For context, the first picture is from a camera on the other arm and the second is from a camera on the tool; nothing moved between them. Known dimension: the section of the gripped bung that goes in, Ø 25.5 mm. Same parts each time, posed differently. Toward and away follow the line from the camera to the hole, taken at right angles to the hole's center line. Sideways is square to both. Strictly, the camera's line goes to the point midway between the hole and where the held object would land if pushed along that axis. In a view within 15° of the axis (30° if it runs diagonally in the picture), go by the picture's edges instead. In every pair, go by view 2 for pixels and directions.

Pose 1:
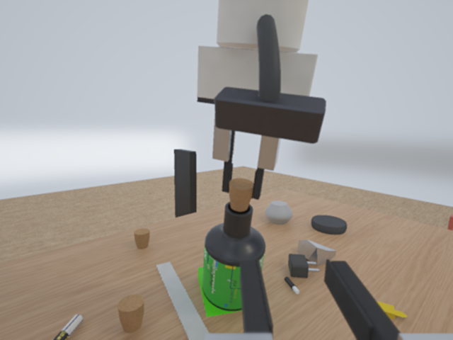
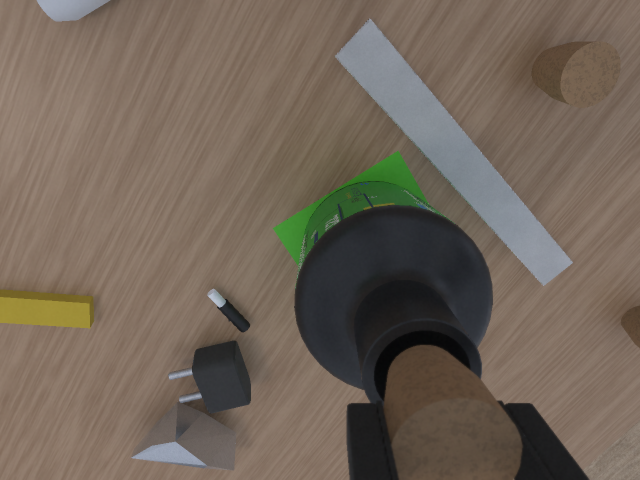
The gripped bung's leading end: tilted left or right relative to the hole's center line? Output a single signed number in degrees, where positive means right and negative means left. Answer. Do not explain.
0

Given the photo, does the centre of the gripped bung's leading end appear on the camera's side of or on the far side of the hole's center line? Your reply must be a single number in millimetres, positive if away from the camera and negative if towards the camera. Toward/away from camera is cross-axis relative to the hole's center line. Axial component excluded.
0

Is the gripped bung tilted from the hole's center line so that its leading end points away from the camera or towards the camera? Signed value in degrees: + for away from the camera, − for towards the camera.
0
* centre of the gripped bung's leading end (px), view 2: (423, 377)
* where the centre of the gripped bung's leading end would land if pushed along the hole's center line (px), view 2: (422, 374)

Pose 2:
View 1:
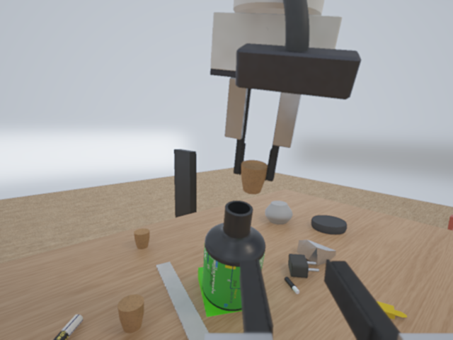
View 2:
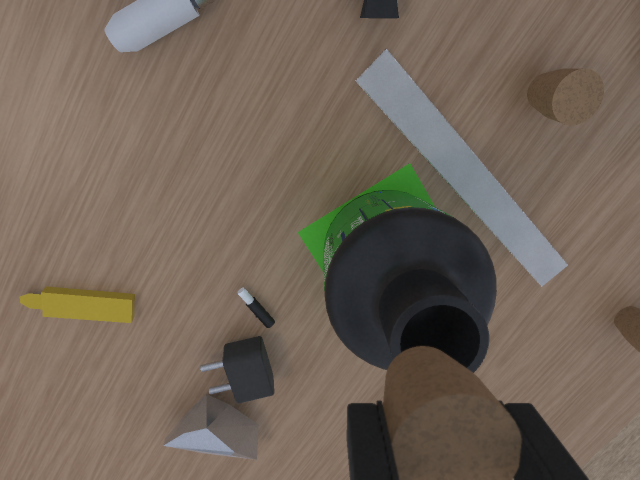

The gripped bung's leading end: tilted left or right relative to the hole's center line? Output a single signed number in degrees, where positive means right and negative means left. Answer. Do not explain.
-1

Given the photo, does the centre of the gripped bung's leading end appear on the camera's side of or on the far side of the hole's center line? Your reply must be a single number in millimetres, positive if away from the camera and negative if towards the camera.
-8

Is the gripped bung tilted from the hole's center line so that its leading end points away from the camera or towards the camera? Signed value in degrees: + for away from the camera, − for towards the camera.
-1
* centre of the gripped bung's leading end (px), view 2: (420, 379)
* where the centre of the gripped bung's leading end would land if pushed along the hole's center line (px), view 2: (402, 336)

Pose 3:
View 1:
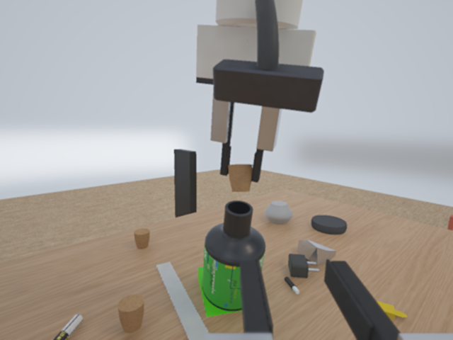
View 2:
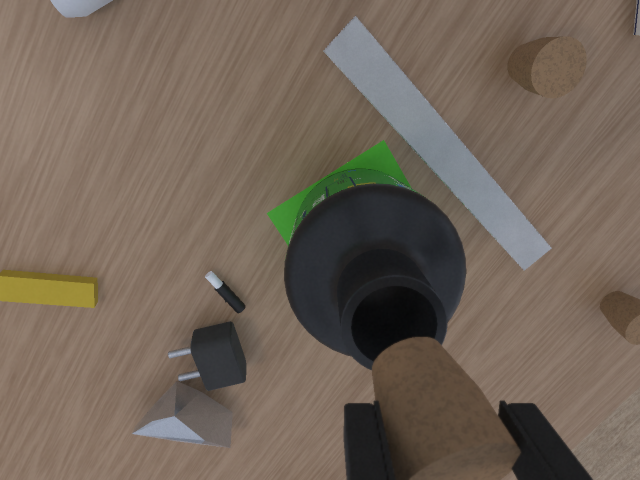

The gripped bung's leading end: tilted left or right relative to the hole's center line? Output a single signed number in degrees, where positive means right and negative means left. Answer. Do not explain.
-4

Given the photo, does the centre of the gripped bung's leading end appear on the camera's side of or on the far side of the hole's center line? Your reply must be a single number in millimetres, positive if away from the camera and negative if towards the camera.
0

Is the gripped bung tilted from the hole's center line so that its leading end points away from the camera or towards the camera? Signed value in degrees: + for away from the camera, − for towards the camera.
-28
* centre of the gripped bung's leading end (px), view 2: (407, 361)
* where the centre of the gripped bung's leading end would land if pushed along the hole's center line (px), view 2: (394, 327)

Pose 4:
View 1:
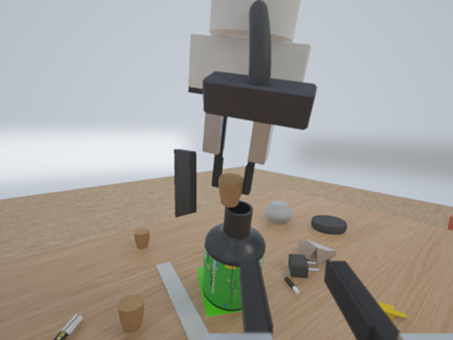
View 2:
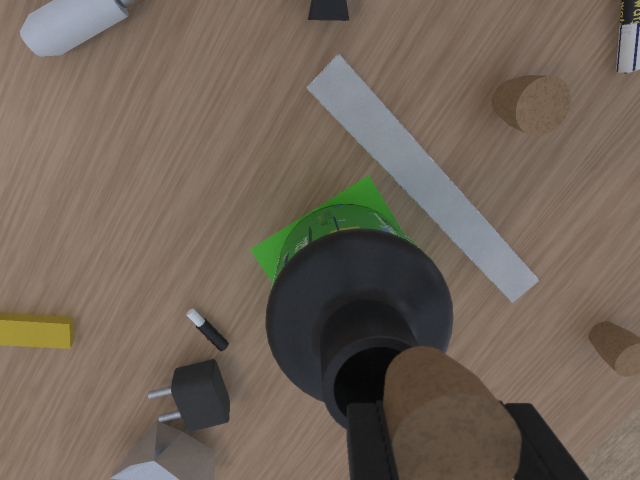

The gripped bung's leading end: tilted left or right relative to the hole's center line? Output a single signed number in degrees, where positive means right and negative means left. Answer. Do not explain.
0

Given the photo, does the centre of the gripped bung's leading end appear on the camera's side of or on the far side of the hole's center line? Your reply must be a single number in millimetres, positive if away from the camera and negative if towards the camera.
-4

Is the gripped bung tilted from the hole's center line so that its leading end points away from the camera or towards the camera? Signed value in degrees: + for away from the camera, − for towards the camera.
0
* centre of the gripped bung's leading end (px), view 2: (420, 379)
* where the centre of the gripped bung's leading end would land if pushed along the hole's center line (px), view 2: (413, 364)

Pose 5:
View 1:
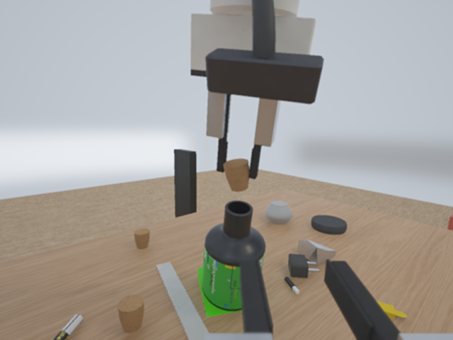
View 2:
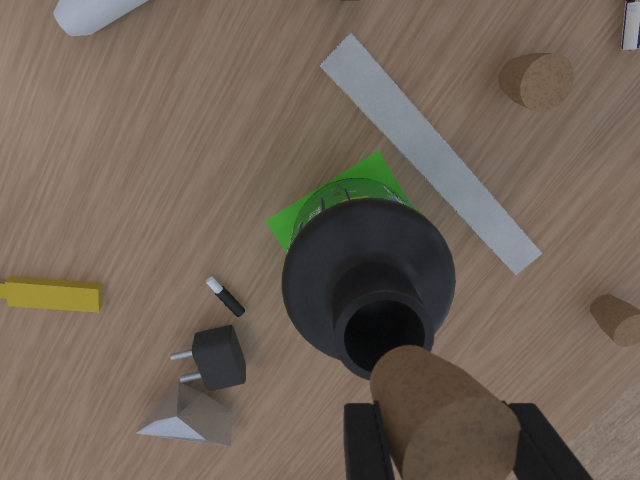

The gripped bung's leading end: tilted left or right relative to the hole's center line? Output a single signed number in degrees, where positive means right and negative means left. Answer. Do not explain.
-13

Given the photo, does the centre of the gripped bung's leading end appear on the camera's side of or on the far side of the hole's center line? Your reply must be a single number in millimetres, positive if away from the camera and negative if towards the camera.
-1

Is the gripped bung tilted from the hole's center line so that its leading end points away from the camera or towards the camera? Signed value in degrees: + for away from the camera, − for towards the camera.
-5
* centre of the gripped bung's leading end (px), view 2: (403, 377)
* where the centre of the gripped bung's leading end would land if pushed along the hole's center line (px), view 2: (389, 334)

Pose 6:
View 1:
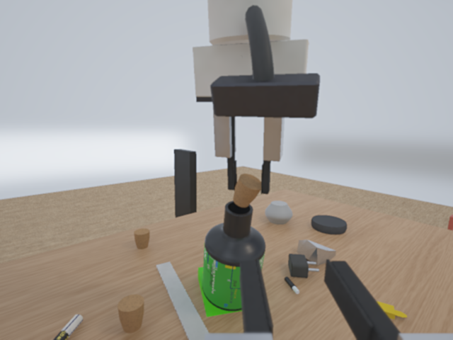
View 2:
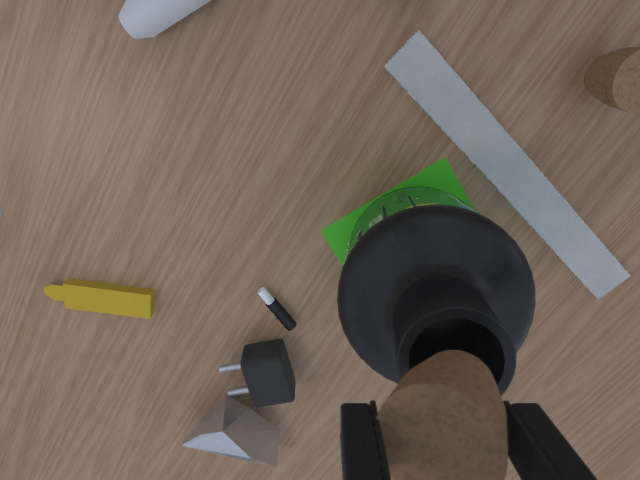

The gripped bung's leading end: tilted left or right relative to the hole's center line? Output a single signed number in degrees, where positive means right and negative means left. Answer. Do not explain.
15

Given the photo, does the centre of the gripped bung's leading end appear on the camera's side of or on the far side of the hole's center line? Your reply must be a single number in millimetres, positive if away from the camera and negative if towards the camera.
2

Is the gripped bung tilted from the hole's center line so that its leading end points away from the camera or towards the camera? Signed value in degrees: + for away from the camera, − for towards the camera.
9
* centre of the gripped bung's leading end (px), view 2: (457, 384)
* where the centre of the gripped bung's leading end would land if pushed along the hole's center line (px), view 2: (452, 371)
